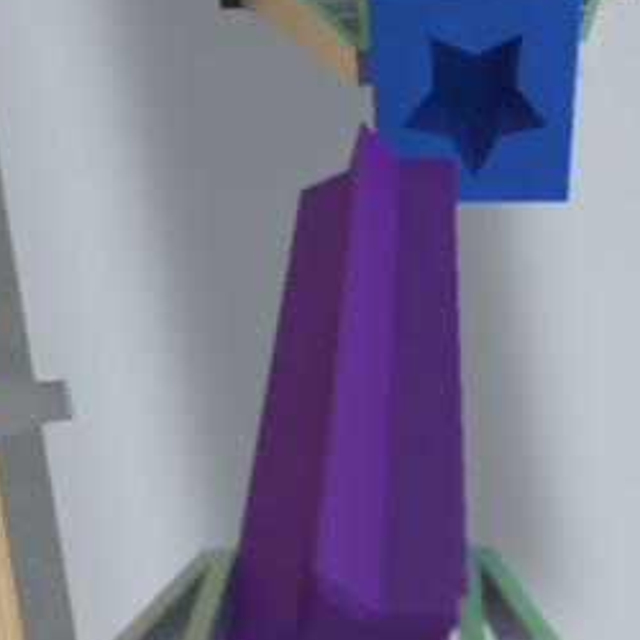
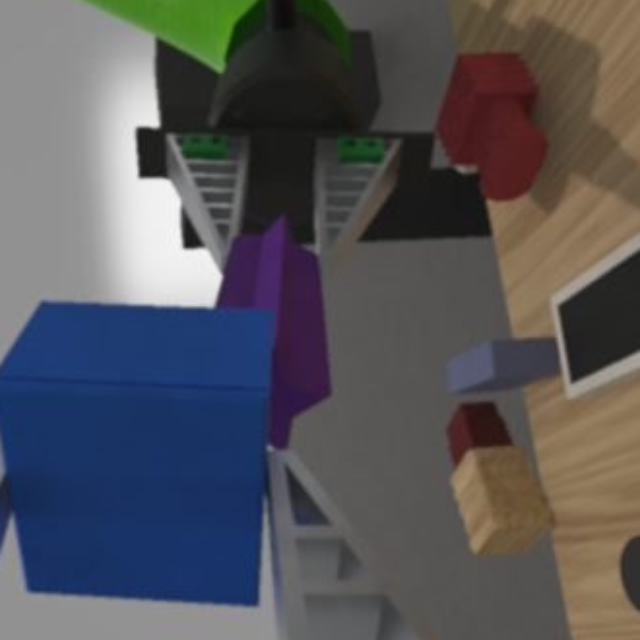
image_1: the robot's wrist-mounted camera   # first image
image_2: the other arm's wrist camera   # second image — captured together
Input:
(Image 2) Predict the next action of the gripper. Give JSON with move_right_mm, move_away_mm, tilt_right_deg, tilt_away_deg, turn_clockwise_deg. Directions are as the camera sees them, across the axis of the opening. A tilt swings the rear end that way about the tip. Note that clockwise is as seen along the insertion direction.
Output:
{"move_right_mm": -19.3, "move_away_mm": -7.6, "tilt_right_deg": -1, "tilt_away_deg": -5, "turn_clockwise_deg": -25}
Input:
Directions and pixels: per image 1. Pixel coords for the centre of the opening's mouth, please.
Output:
[474, 101]
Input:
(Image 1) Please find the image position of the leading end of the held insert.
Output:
[383, 194]
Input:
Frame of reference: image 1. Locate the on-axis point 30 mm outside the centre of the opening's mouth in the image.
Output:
[480, 158]
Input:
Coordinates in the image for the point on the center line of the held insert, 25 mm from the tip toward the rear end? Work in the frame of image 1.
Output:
[378, 264]
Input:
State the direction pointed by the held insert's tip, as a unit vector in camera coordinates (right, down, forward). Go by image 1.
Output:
[-0.02, -0.72, 0.70]
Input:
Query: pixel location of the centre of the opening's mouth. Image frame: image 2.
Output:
[161, 407]
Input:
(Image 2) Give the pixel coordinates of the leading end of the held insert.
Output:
[259, 402]
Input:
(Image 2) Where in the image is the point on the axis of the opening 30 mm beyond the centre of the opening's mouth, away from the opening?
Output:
[180, 336]
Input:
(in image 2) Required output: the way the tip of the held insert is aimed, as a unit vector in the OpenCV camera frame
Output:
[-0.09, 0.48, -0.87]
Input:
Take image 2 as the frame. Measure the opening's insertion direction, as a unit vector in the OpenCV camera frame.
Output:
[-0.09, 0.56, -0.82]
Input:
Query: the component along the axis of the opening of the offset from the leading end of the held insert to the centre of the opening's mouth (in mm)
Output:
20.9
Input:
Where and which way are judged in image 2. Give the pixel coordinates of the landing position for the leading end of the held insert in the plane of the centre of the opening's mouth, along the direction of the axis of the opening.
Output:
[255, 457]
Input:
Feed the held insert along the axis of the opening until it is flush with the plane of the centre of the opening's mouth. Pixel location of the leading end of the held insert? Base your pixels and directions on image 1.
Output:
[386, 154]
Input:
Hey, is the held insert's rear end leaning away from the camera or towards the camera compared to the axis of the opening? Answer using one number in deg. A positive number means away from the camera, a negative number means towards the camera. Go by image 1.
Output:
5
